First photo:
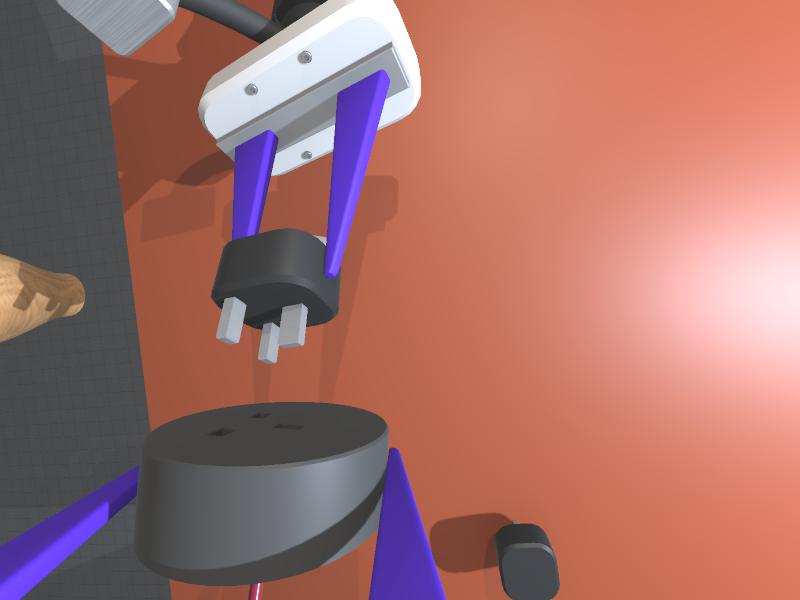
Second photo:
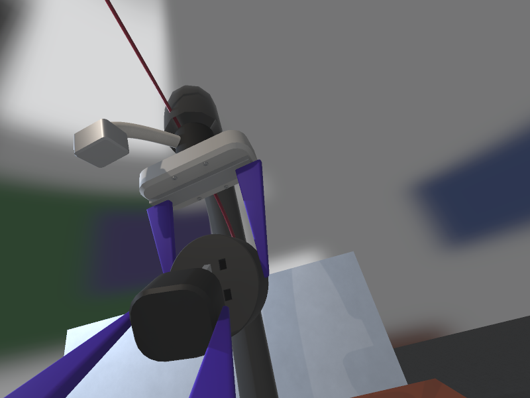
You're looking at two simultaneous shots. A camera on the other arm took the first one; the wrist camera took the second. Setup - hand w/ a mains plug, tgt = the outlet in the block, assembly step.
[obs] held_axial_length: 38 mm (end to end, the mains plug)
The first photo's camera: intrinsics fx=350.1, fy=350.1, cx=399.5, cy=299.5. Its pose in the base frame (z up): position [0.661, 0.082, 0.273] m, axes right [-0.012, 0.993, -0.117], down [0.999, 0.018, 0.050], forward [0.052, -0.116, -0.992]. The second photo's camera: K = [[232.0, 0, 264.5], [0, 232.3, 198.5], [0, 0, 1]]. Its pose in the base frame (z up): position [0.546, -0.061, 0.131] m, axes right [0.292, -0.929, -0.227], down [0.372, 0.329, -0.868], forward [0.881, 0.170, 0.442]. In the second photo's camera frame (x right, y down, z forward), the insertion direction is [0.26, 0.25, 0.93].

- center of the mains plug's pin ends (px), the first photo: (271, 348)
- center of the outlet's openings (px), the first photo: (269, 424)
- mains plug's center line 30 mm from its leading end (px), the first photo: (282, 277)
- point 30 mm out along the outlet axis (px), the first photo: (274, 336)
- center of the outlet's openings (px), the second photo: (213, 282)
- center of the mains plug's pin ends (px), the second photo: (197, 287)
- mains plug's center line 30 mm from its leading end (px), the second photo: (178, 315)
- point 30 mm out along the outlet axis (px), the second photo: (191, 286)
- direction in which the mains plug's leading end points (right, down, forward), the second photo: [0.03, -0.10, 0.99]
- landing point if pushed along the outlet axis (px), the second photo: (215, 283)
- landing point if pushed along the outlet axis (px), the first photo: (267, 423)
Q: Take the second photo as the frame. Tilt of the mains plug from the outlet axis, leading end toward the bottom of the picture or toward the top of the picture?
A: up
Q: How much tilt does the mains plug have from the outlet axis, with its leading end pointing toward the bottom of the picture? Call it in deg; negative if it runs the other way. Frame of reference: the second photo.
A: -23
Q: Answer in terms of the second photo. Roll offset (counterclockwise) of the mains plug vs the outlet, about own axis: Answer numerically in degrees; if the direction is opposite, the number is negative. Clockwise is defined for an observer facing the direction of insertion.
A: -7
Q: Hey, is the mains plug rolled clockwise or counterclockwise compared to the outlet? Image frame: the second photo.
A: clockwise
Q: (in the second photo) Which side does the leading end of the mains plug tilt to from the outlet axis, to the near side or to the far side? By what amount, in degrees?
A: far side, 9°
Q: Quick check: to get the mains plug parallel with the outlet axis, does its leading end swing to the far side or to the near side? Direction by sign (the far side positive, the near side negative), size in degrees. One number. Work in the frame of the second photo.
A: -9
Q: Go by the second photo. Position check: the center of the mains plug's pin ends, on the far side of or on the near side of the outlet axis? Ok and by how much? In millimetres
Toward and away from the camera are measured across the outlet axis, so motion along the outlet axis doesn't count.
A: near side, 2 mm
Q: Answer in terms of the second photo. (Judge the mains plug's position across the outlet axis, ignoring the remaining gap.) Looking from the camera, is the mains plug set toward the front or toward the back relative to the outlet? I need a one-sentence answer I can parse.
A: It is set toward the front.
